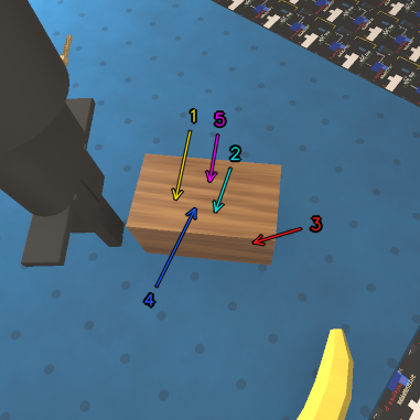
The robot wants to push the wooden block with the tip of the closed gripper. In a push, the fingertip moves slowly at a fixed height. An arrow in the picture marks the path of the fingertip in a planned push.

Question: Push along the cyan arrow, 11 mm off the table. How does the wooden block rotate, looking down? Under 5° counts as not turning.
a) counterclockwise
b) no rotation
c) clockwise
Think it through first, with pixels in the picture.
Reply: The push goes from [230, 168] to [215, 211].
In the picture, it goes mostly down.
The center of mass is at [210, 211]. Projected to the push's height, it's at [212, 220].
The push's line passes through the center of mass.
Pushing down, through the center of mass, slides it with almost no turn.
Answer: b
